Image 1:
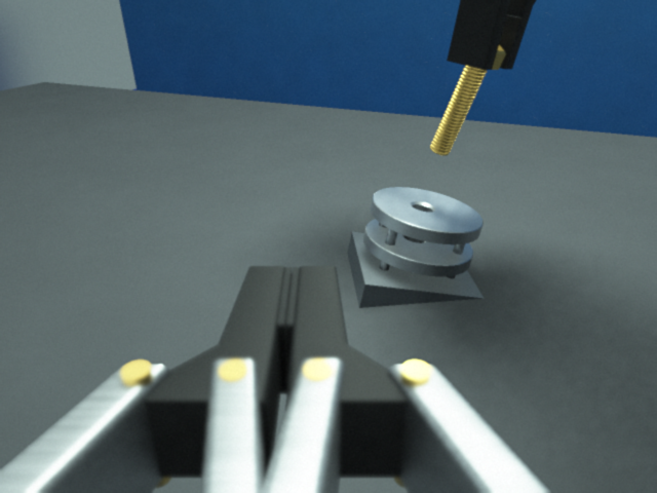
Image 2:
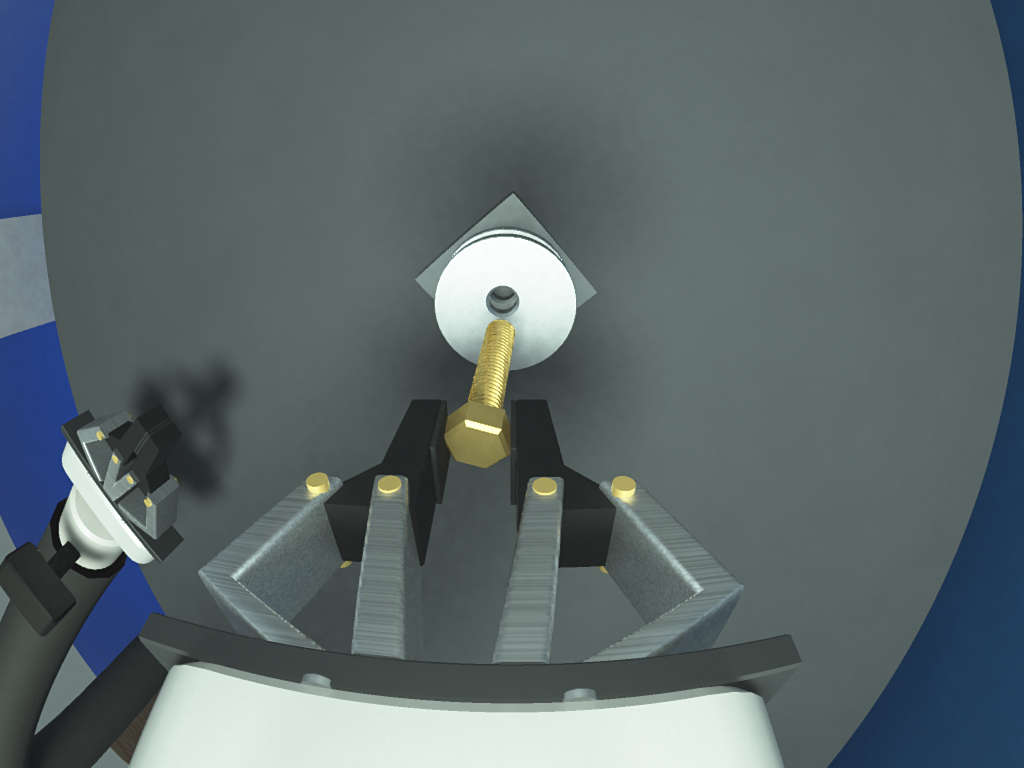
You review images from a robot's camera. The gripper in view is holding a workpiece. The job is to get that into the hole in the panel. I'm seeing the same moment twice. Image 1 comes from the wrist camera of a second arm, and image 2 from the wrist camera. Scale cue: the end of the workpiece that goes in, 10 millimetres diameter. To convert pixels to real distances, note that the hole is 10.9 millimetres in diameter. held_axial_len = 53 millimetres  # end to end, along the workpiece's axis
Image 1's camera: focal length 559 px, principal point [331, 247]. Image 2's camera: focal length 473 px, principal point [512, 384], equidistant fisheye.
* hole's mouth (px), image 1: [422, 206]
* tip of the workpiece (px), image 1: [439, 150]
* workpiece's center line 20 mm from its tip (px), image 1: [456, 113]
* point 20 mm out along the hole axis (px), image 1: [432, 169]
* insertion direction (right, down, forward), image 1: [-0.17, 0.89, 0.43]
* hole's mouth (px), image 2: [502, 301]
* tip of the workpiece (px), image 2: [500, 331]
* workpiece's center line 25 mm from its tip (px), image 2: [490, 378]
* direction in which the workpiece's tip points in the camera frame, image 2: [0.10, -0.64, 0.76]
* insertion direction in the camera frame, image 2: [0.00, -0.47, 0.88]
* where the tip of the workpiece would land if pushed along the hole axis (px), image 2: [502, 303]
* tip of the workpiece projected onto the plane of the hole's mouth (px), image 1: [424, 207]
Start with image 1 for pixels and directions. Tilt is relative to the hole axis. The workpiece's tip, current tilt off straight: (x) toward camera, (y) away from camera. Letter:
y
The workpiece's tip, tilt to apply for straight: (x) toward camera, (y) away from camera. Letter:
x
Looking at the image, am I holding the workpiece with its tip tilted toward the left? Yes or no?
Yes
